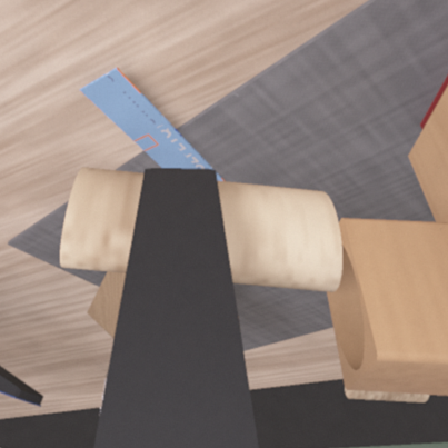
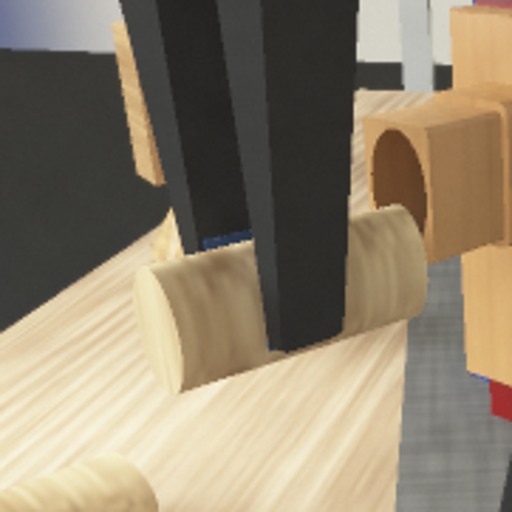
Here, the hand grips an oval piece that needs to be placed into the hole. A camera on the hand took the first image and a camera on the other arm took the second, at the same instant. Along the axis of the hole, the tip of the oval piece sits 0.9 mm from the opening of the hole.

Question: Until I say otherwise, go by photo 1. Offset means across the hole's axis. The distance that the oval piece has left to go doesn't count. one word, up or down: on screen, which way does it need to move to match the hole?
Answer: down
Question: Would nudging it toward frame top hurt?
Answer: Yes
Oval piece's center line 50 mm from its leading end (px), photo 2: x=214, y=316
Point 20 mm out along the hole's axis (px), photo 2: x=331, y=209
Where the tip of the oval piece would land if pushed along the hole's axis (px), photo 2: x=407, y=260
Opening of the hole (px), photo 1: x=344, y=300
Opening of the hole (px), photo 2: x=398, y=191
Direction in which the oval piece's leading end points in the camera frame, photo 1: [0.99, 0.10, 0.04]
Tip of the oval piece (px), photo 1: x=325, y=238
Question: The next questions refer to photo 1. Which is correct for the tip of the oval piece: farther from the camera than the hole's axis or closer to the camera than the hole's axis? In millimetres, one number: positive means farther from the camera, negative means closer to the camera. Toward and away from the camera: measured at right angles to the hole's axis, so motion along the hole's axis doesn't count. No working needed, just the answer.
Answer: 9.0
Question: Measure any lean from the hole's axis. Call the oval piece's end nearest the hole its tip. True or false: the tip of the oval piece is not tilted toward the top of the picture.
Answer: True
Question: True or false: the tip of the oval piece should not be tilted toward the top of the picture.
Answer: False
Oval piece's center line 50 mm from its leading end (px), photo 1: x=126, y=219
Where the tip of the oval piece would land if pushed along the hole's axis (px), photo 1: x=329, y=238
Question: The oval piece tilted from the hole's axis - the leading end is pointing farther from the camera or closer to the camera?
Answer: Farther
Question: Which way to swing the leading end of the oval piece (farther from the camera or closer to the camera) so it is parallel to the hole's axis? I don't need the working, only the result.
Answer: Closer
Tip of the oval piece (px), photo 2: x=404, y=261
